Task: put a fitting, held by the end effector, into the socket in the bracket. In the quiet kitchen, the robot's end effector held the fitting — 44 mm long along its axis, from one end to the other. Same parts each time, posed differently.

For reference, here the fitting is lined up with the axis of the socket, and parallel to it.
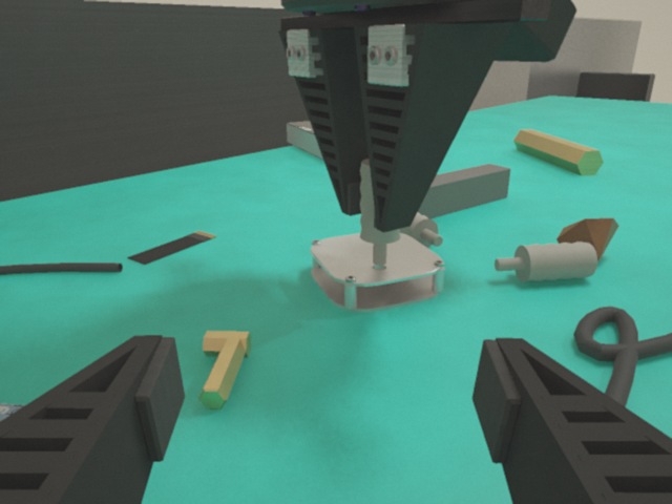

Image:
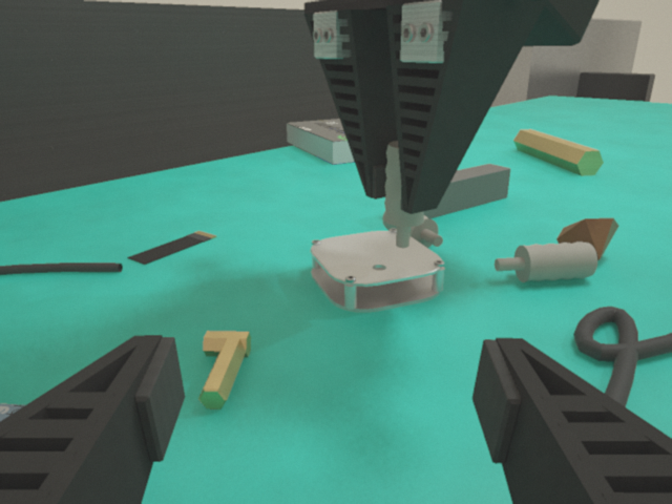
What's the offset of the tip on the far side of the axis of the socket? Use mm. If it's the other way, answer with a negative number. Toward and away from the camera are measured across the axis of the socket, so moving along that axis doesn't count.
+5
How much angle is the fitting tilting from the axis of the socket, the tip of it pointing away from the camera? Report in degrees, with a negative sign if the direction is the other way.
+2
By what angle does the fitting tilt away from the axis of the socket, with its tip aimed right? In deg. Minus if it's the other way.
-1

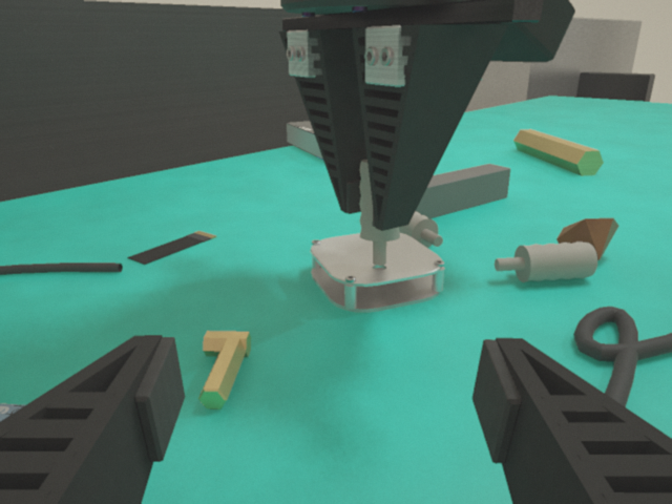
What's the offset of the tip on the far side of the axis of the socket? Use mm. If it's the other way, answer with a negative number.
0
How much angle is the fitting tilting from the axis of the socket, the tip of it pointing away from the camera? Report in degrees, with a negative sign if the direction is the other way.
-6
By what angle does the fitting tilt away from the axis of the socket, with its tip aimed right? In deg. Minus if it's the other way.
0

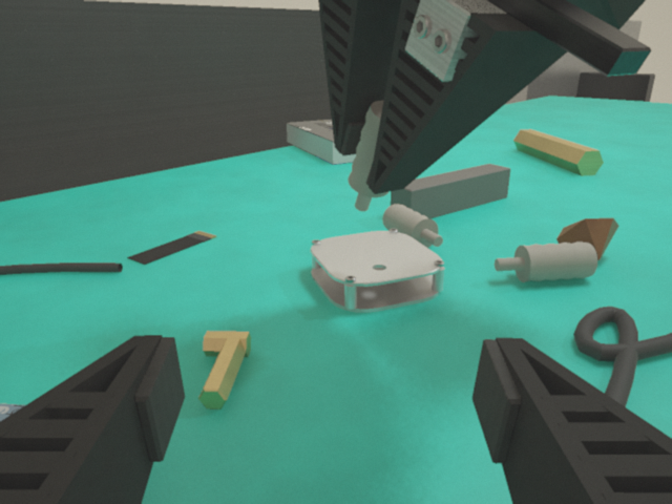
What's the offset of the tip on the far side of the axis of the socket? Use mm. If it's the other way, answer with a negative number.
-1
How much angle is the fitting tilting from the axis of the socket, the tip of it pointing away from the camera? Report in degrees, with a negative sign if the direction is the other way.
+21
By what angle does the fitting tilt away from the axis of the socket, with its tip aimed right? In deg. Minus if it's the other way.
-15

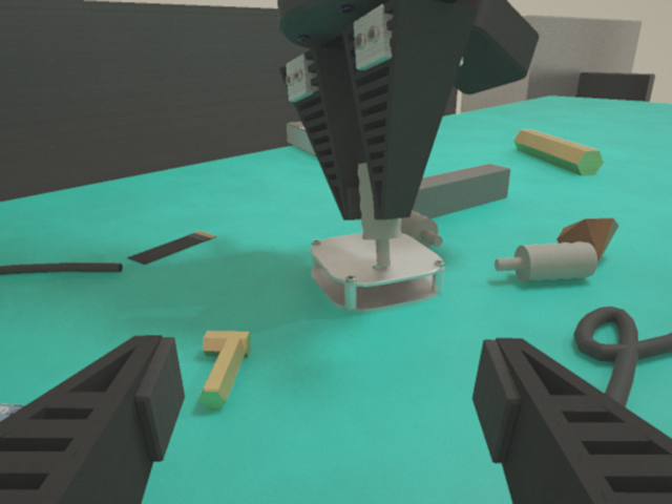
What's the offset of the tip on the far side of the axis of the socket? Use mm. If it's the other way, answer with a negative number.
-1
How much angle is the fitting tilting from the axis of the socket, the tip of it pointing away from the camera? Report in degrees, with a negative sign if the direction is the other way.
-17
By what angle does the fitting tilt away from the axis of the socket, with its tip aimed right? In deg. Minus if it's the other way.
+5

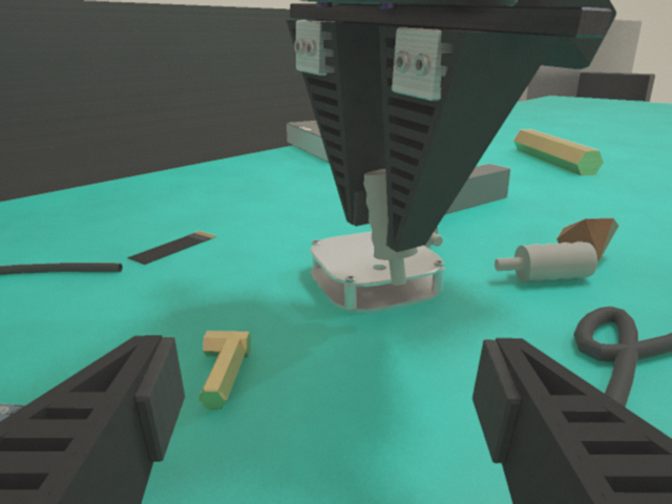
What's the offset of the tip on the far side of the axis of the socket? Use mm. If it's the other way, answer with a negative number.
-21
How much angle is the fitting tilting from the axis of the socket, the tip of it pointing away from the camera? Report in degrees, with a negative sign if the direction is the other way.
-7
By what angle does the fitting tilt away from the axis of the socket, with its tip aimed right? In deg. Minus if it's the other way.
+8

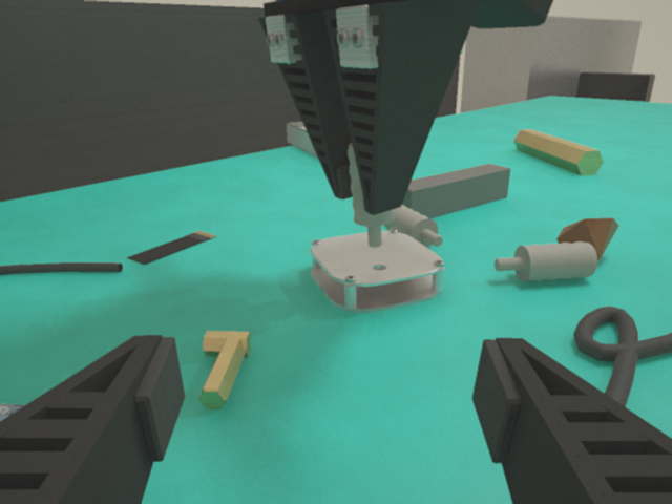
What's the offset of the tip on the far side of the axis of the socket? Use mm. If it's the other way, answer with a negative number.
+3
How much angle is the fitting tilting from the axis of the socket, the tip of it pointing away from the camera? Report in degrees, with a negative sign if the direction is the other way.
+3
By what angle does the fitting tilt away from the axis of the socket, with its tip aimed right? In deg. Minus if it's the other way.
+4

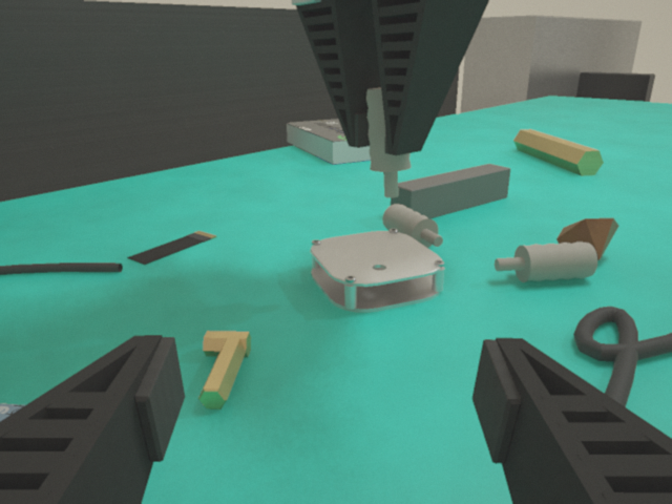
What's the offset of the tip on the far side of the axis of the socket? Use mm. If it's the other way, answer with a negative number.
+8
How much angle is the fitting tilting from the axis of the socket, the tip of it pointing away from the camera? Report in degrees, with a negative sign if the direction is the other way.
-2
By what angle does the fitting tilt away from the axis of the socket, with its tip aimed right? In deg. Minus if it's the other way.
+4
